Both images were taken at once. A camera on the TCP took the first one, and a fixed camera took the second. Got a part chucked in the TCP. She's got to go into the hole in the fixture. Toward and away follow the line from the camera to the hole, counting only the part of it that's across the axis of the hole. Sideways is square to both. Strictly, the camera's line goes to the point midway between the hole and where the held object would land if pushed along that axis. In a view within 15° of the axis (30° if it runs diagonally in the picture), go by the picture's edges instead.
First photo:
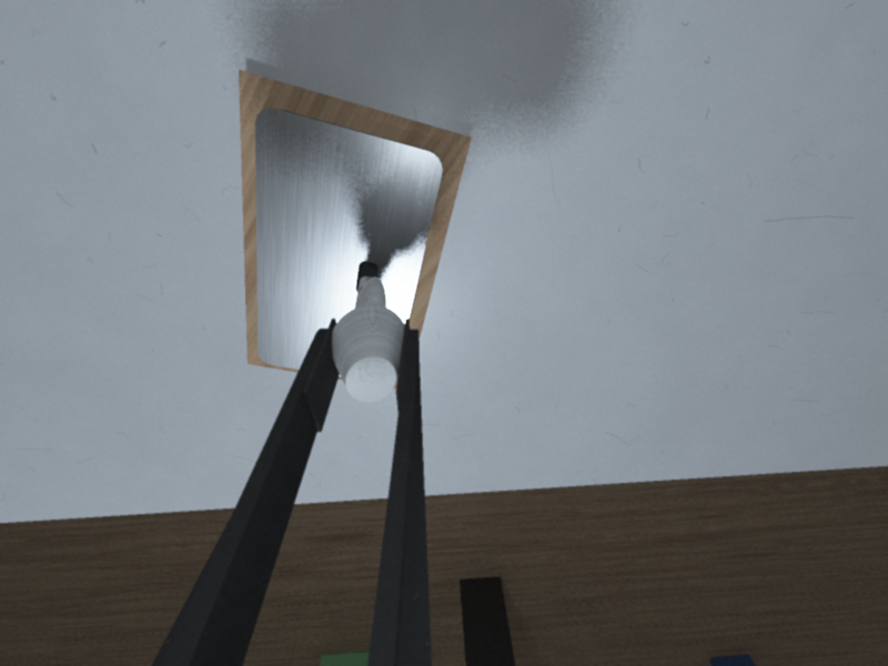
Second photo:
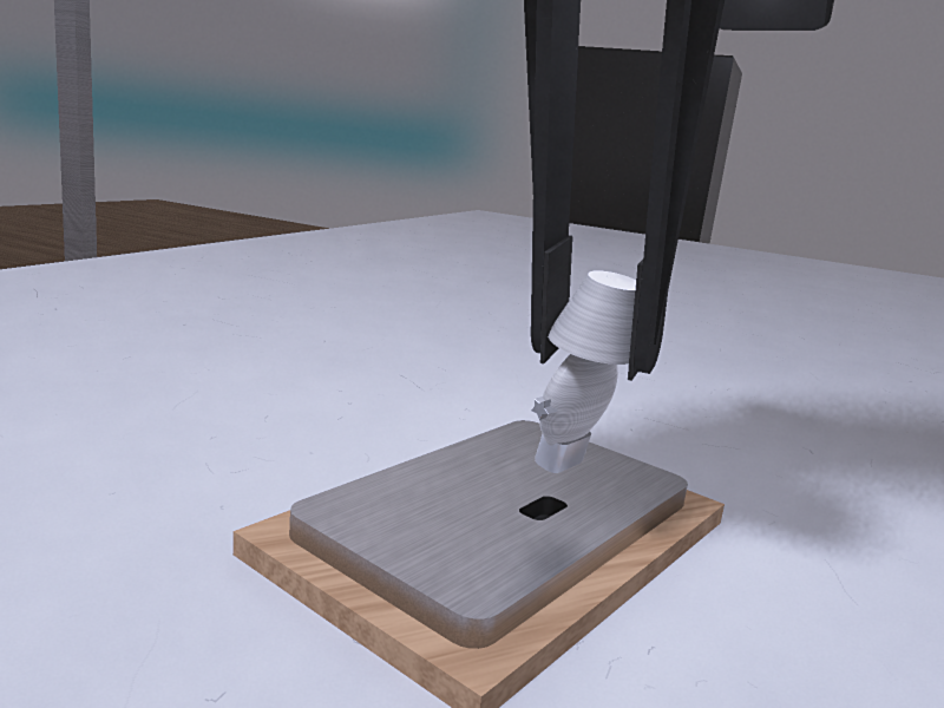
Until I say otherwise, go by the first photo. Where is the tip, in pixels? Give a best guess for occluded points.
x=367, y=294
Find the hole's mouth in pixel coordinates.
x=366, y=278
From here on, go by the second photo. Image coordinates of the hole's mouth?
x=543, y=507
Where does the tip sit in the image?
x=558, y=461
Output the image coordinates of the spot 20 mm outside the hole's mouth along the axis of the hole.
x=552, y=445
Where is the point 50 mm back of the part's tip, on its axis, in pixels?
x=609, y=301
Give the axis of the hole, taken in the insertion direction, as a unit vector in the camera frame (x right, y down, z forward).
[-0.11, 0.96, 0.27]
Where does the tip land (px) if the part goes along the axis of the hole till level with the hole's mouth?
x=551, y=510
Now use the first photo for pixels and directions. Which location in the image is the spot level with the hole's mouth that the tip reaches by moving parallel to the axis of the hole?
x=372, y=279
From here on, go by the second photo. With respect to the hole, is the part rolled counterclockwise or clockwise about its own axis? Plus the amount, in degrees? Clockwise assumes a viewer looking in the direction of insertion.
Clockwise, 2°
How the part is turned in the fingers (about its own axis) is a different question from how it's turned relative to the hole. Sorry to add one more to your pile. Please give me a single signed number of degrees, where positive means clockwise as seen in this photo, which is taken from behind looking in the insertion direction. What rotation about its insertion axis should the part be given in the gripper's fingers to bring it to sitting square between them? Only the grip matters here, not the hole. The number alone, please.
-16
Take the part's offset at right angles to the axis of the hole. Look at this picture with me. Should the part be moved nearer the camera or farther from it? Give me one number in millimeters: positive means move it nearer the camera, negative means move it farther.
-1.2 mm
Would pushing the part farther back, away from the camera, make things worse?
No
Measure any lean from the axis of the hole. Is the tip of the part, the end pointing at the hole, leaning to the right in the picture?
No
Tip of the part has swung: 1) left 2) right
1
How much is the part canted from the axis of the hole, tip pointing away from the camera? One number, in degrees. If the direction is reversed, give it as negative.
5
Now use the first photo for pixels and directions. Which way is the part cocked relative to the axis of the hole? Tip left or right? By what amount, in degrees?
Left, 9°
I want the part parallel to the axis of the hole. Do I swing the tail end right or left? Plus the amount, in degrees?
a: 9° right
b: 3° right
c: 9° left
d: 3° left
c
